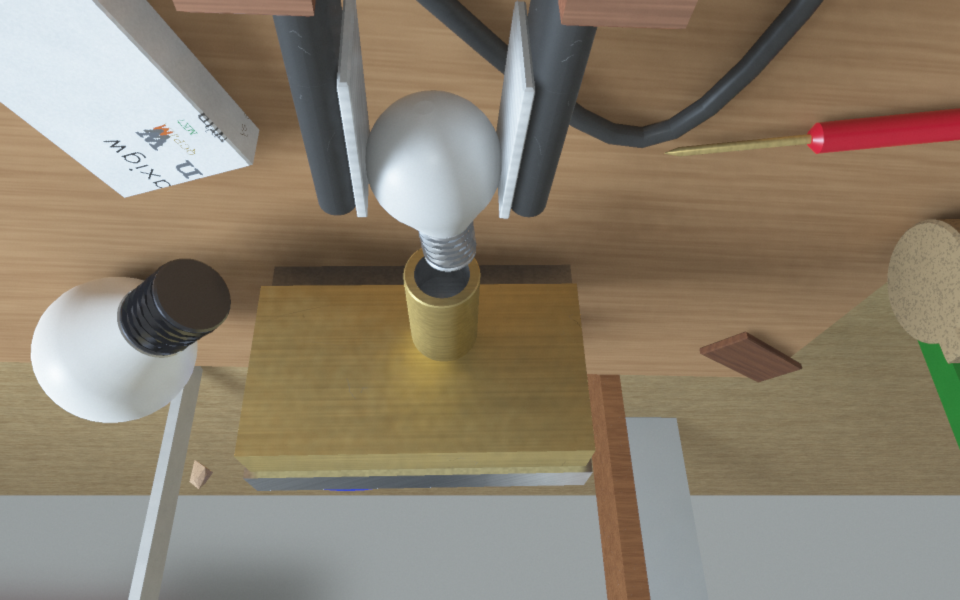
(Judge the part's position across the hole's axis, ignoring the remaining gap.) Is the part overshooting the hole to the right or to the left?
right

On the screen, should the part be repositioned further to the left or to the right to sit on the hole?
It should be repositioned further to the left.

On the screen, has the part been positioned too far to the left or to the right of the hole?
It has been positioned too far to the right.

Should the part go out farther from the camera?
Yes

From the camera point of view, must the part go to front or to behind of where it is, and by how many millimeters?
To behind, 1 mm

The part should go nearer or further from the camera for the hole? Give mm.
Further, 1 mm.

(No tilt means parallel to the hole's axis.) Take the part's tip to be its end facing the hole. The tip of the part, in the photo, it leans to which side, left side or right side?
right

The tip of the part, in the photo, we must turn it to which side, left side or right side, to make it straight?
left

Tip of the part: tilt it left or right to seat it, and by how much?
Left by 6°

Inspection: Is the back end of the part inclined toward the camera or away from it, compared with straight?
The back end is inclined 5° away from the camera.

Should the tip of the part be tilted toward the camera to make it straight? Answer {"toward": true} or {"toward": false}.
{"toward": false}
